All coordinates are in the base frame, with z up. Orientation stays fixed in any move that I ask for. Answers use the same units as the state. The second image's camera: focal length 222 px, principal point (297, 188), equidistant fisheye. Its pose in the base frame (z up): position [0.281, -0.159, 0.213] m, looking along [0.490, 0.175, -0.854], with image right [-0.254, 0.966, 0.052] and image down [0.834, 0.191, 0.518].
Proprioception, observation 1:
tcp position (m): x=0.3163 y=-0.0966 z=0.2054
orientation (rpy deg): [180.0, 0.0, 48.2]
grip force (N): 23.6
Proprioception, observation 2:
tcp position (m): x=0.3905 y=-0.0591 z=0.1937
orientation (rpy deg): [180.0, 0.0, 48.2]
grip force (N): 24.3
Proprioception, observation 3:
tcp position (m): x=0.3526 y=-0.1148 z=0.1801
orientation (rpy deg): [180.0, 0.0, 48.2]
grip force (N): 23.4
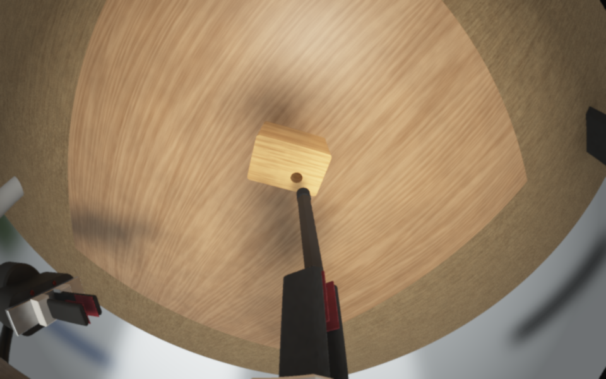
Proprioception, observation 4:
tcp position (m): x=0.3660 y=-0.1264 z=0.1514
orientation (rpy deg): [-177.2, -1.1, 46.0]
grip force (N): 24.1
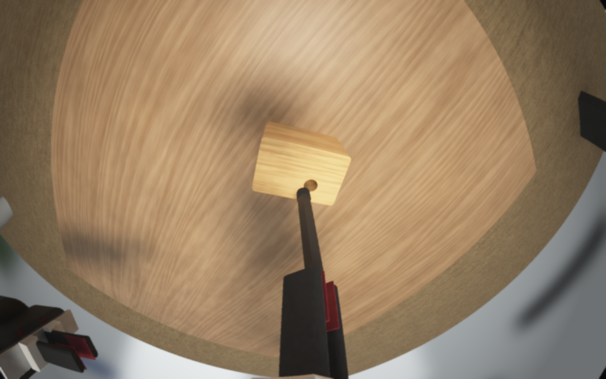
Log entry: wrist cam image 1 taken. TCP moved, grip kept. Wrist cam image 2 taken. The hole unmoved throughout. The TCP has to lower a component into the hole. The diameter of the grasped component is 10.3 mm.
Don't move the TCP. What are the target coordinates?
x=0.3660 y=-0.1264 z=0.1514
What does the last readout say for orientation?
[-177.2, -1.1, 46.0]
